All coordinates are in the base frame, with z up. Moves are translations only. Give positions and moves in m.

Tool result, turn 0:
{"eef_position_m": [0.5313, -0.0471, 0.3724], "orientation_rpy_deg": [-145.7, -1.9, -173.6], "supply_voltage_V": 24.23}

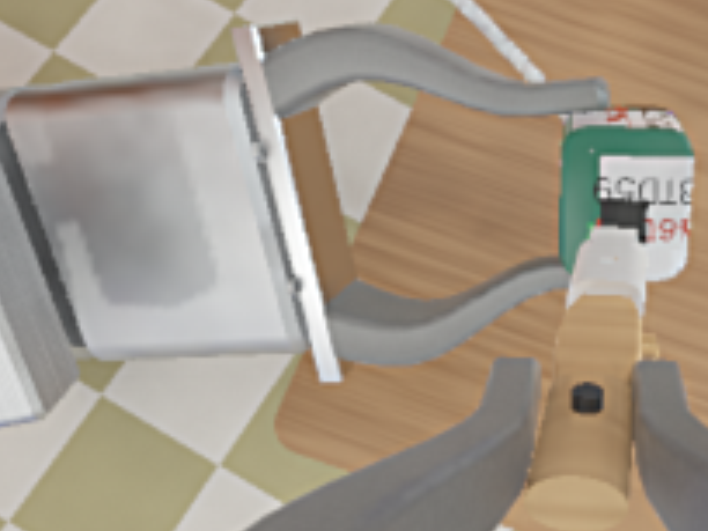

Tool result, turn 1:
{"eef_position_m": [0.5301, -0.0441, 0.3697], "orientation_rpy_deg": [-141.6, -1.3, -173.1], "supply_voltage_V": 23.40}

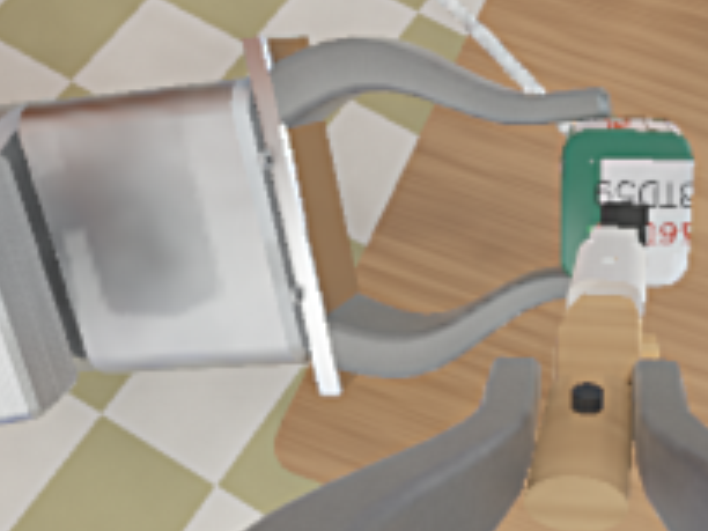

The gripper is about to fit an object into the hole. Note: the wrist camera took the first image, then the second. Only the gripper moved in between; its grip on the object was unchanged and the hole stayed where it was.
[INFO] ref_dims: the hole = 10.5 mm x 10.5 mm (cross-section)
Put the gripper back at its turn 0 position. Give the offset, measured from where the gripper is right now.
[0.0012, -0.0030, 0.0027]
